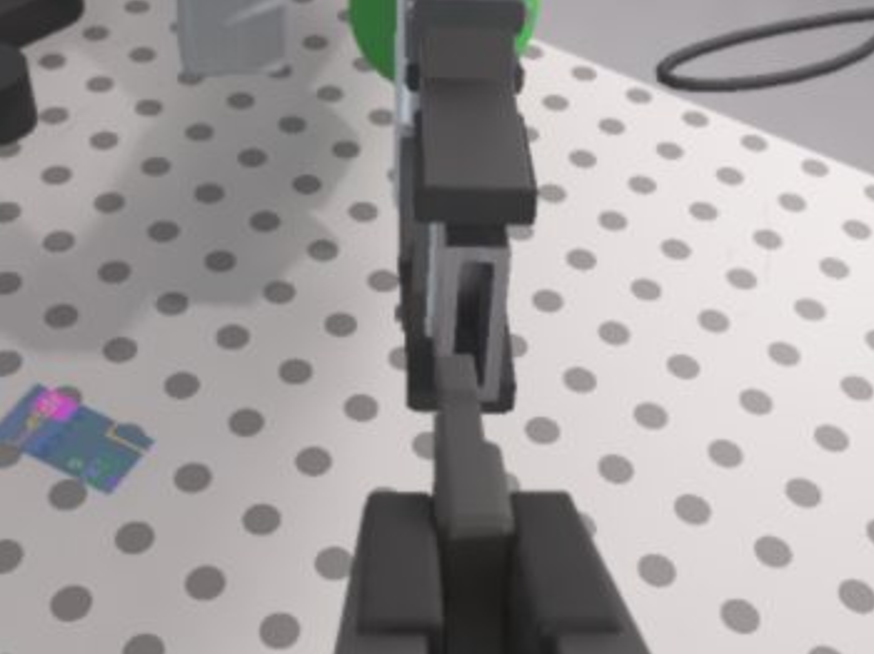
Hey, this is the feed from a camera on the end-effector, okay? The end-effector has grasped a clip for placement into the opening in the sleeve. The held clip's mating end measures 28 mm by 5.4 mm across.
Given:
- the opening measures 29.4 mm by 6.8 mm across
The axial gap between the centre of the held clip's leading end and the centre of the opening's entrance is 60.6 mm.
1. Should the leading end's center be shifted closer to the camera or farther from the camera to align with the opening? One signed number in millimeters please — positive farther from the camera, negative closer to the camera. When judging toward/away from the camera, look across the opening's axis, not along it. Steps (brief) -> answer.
Leading end at (452, 427), opening at (472, 327)
Gap along the axis ≈ 60.6 mm
Pushed straight in, it lands at (439, 233)
Its miss has a component of 95.9 px closer to the camera
Scale that way ≈ 4.53 px/mm
Offset = 95.9 / 4.53 = 21.2 mm
Final answer: 21.2
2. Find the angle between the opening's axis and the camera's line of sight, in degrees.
32°
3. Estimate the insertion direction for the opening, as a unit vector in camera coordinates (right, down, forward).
[0.00, -0.54, 0.84]
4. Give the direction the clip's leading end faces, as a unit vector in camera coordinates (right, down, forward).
[-0.03, -0.55, 0.84]
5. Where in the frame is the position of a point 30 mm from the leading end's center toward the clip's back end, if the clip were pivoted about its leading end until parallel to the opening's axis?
(461, 573)
